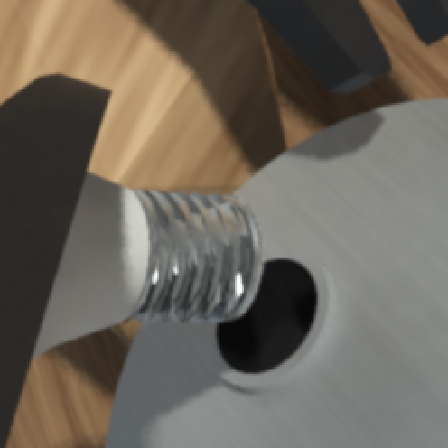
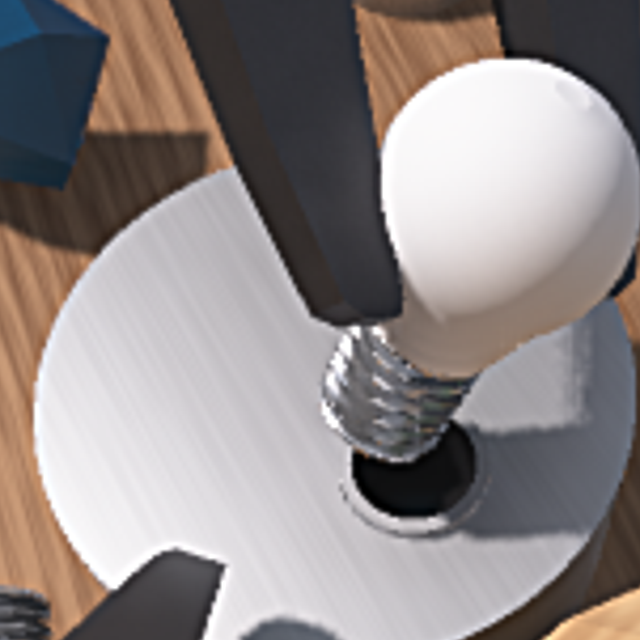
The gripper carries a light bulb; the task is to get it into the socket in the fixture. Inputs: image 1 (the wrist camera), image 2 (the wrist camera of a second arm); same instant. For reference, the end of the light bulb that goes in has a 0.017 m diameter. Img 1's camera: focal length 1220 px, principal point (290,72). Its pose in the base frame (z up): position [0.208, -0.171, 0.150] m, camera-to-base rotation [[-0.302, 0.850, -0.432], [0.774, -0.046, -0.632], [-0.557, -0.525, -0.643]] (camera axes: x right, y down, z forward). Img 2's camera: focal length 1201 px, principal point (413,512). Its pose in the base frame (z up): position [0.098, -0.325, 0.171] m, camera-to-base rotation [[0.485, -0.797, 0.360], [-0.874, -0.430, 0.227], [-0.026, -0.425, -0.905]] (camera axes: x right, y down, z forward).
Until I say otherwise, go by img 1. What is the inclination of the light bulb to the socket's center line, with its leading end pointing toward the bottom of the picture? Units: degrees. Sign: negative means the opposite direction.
-28

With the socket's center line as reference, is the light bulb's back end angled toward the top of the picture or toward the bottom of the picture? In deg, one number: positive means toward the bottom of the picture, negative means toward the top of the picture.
28

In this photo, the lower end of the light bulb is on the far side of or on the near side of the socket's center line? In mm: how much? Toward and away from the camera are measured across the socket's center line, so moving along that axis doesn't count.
near side, 2.6 mm

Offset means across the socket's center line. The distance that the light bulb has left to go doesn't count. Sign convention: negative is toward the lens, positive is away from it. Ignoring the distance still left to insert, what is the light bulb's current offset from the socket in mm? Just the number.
-2.6

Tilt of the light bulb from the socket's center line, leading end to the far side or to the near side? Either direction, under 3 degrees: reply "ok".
near side

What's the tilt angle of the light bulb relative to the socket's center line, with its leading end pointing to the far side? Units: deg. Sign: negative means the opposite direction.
-7

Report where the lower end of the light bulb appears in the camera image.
(231,258)

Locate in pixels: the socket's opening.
(265,314)

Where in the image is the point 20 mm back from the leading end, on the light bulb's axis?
(94,253)

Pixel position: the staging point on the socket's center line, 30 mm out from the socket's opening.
(130,220)

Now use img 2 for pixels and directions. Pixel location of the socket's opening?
(413,462)

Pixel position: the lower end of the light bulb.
(376,412)

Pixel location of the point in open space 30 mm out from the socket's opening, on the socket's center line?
(407,343)

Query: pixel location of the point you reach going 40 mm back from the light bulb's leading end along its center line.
(525,171)

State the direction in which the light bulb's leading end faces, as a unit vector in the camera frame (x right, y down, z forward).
[-0.41, 0.57, 0.71]

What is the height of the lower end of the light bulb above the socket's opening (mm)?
14.3 mm

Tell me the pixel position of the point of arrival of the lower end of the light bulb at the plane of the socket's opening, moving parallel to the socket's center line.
(382,464)

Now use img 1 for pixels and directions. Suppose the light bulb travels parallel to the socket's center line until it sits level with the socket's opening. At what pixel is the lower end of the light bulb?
(291,301)
